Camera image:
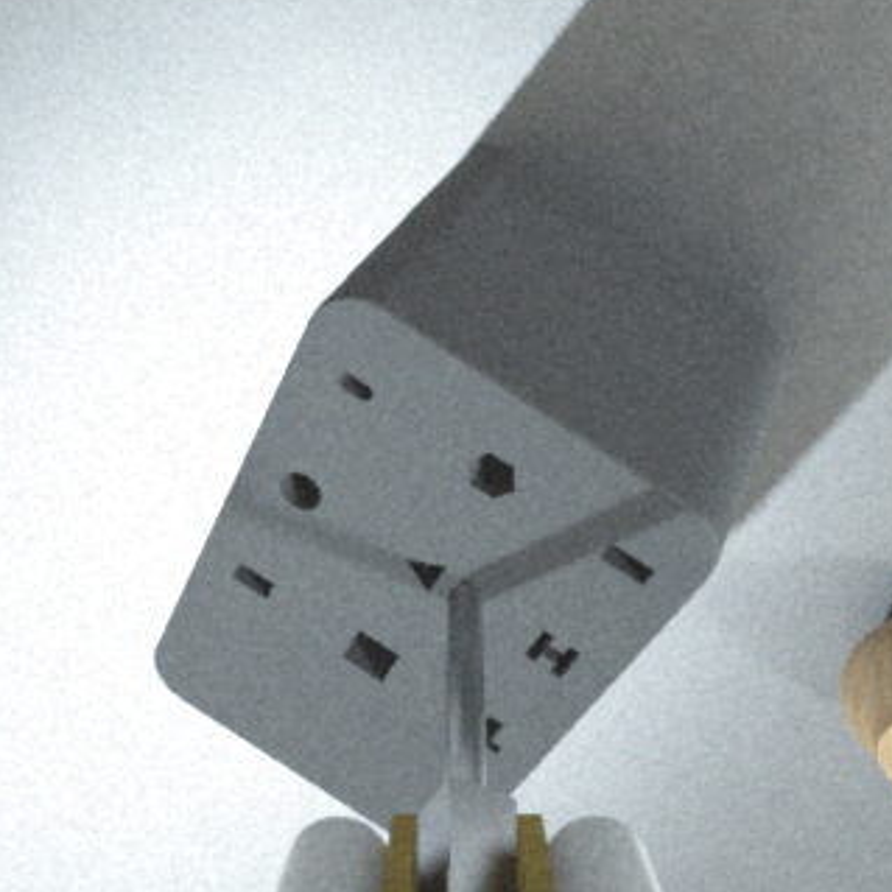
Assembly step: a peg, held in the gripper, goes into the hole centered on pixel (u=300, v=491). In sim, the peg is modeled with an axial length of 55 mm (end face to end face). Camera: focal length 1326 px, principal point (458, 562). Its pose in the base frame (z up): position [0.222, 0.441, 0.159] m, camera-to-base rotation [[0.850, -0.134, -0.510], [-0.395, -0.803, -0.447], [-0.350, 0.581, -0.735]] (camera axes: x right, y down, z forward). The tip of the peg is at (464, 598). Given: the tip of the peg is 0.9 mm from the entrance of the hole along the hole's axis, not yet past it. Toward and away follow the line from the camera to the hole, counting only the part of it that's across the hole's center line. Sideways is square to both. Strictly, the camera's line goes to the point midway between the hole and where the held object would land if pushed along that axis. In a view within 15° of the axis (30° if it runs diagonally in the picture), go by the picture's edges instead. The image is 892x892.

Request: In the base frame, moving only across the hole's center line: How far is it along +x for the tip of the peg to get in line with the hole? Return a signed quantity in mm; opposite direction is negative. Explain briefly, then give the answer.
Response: Move right ≈ -23.4 mm, along [0.60, -0.80, 0.00]
Move to the far side ≈ 1.6 mm, along [-0.80, -0.60, 0.00]
x: -23.4 × 0.6 + 1.6 × -0.8 = -15.3 mm
Final answer: -15.3
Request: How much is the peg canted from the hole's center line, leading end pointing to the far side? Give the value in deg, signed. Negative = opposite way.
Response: 12
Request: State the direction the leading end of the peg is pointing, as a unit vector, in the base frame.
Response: [-0.33, 0.11, -0.94]
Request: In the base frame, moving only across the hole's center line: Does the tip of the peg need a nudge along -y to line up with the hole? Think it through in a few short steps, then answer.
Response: Move right ≈ -23.4 mm, along [0.60, -0.80, 0.00]
Move to the far side ≈ 1.6 mm, along [-0.80, -0.60, 0.00]
y: -23.4 × -0.8 + 1.6 × -0.6 = 17.8 mm
Final answer: No
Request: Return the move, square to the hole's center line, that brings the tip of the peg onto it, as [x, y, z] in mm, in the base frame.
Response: [-15.2, 17.8, 0.0]
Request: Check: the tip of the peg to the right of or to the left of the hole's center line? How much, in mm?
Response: 23.4 mm right
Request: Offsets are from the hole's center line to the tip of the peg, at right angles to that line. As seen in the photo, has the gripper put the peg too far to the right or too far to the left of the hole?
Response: It has put it too far to the right.
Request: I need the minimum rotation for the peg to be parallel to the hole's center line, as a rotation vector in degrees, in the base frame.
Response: [-7, -19, 0]
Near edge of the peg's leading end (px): (472, 586)
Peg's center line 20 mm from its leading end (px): (465, 712)
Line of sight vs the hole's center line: 44°
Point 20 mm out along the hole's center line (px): (219, 591)
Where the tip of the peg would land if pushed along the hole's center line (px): (467, 593)
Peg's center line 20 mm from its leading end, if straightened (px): (400, 709)
